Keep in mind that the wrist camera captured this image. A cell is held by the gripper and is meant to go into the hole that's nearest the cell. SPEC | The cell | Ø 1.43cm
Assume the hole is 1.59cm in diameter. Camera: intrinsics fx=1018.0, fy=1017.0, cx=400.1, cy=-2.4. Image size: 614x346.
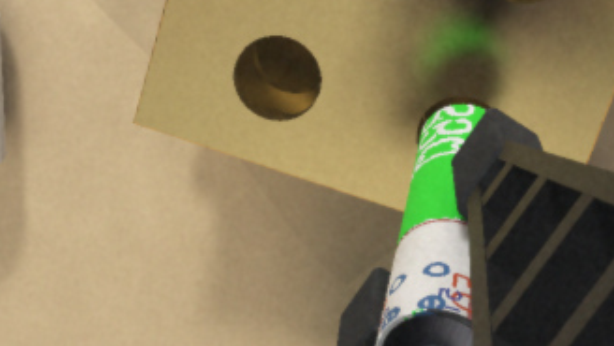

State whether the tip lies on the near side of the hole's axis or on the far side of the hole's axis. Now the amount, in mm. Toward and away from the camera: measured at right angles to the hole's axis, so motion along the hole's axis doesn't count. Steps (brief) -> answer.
Tip at (464, 142), hole at (461, 138)
Gap along the axis ≈ 16.1 mm
Pushed straight in, it lands at (466, 110)
Its miss has a component of 29.2 px to the near side
Scale that way ≈ 5.36 px/mm
Offset = 29.2 / 5.36 = 5.4 mm
Final answer: Near side, 5.4 mm

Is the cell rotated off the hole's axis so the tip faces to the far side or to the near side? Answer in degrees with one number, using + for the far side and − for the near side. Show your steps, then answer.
Tip at (464, 142)
30 mm back along its center line: (449, 255)
If it were straight, that would be at (460, 223)
The difference has a component of 35.0 px to the far side
At about 6.93 px/mm, that's 35.0 / 6.93 = 5.1 mm
Its rear end leans asin(5.1 / 30) = 10° that way, so its tip points to the near side
Final answer: -10
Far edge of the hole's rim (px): (458, 180)
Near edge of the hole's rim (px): (463, 96)
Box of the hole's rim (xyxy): [416, 96, 505, 180]
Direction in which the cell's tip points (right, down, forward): [0.13, -0.38, 0.92]
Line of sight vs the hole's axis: 20°
